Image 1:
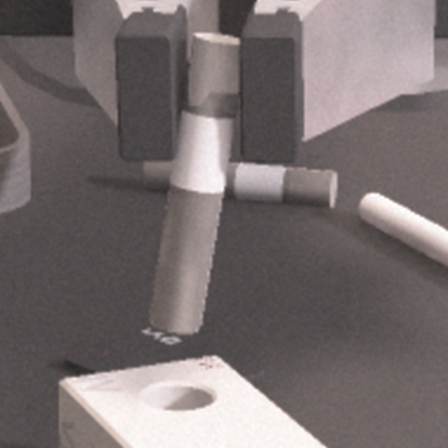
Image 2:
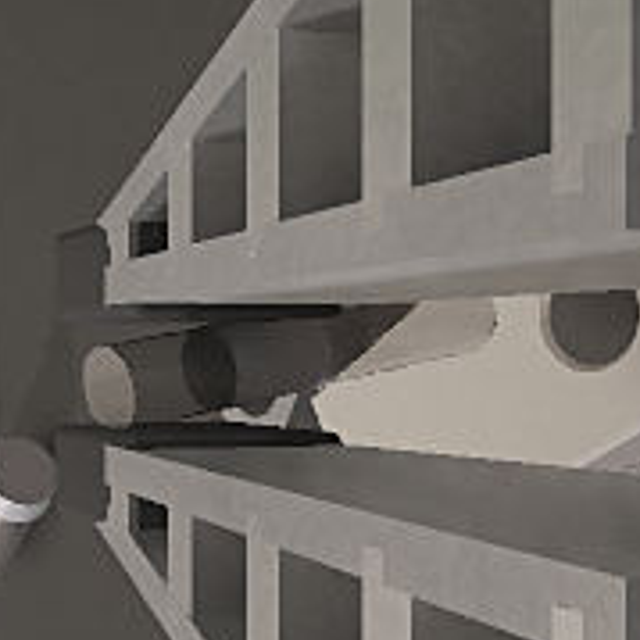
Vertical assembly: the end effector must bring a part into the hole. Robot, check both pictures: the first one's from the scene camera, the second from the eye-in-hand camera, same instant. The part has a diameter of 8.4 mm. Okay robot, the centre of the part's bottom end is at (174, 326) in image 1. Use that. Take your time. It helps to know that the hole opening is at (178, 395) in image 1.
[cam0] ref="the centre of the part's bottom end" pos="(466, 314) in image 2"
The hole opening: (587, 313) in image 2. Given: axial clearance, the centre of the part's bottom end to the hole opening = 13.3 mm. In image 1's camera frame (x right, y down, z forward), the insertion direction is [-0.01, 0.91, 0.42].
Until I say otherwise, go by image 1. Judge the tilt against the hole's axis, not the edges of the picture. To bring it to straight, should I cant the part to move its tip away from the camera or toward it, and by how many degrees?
Tip away from the camera, 5°
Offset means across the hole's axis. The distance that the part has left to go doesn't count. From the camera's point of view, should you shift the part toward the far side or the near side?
The far side
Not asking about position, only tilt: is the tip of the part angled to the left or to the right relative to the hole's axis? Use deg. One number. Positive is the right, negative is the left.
-8
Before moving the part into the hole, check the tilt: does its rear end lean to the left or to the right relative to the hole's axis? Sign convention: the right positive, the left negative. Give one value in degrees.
8
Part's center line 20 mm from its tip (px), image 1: (193, 205)
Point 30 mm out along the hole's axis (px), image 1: (180, 221)
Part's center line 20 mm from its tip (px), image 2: (324, 344)
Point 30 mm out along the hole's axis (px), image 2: (354, 320)
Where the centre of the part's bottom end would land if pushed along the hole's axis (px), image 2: (563, 311)
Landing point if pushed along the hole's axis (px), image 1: (173, 402)
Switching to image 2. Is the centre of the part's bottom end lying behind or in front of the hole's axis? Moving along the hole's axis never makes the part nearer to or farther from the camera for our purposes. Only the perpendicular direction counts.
Behind
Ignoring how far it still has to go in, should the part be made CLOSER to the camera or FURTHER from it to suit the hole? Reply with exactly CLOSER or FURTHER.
CLOSER
